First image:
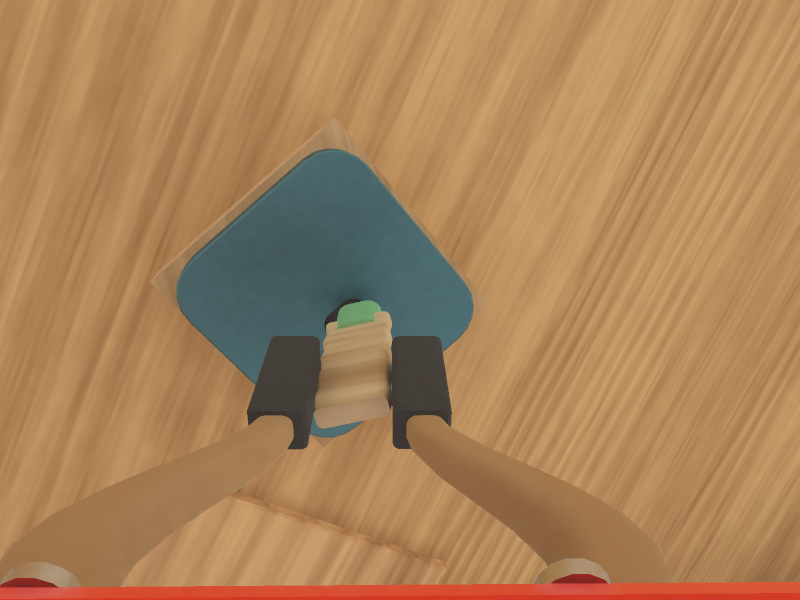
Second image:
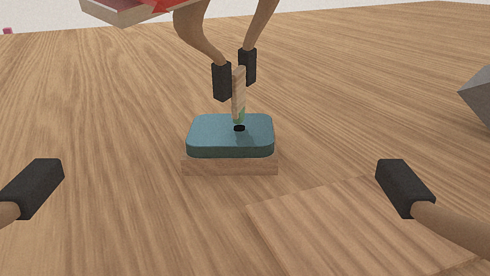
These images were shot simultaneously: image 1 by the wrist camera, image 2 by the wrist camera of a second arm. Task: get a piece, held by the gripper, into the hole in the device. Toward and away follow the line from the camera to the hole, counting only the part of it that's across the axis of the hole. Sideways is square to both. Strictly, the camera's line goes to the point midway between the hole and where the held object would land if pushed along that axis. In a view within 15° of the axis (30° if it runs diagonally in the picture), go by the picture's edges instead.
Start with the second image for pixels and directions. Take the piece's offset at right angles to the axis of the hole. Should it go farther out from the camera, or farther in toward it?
Farther in toward the camera, 3.0 mm.
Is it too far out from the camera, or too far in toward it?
Too far out from the camera, 3.0 mm.
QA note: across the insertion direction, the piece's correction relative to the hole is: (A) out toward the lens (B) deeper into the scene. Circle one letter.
A
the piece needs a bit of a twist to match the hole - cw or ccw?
ccw
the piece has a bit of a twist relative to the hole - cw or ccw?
cw
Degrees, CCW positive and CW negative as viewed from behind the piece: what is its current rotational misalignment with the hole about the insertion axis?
-25.6°
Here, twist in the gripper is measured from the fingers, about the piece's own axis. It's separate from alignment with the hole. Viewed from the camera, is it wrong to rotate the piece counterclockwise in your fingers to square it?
Yes
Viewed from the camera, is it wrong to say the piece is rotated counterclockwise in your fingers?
No
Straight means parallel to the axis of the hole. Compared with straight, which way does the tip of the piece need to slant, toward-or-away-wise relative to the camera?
Toward the camera
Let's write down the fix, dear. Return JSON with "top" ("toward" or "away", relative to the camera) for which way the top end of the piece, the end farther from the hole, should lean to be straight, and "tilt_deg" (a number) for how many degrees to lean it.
{"top": "away", "tilt_deg": 14.4}
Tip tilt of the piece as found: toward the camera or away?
As found, the tip is tilted 14.4° away from the camera.
